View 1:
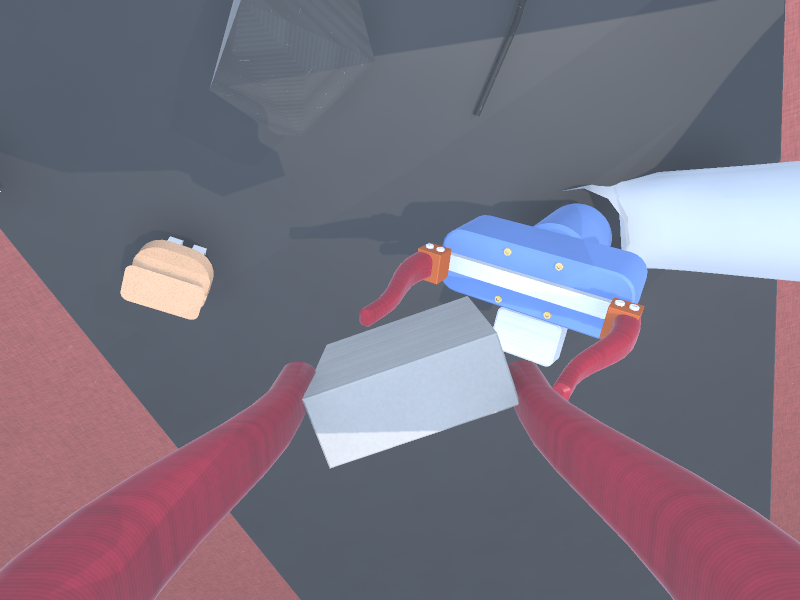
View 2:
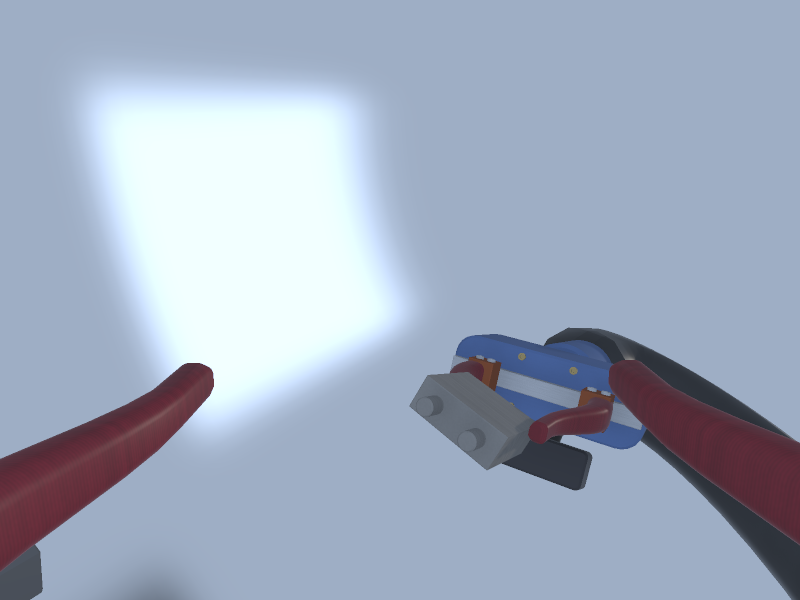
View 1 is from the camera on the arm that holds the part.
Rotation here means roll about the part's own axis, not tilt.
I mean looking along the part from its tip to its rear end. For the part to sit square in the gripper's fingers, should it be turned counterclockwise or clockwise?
counterclockwise
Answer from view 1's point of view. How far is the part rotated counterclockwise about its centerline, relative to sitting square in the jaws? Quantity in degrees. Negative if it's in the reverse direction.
19
